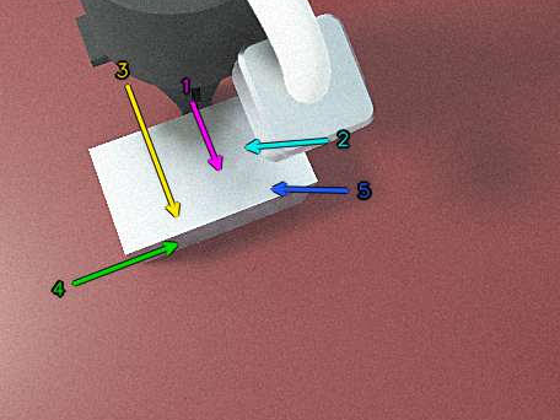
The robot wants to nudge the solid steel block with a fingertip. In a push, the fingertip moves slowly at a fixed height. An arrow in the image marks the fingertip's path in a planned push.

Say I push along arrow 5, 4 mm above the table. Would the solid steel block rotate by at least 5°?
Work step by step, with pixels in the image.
The push goes from (346, 190) to (274, 188).
In the image, it goes mostly left.
The center of mass is at (203, 178). Projected to the push's height, it's at (204, 187).
The push's line passes through the center of mass.
Pushing left, through the center of mass, slides it with almost no turn.
Answer: No.
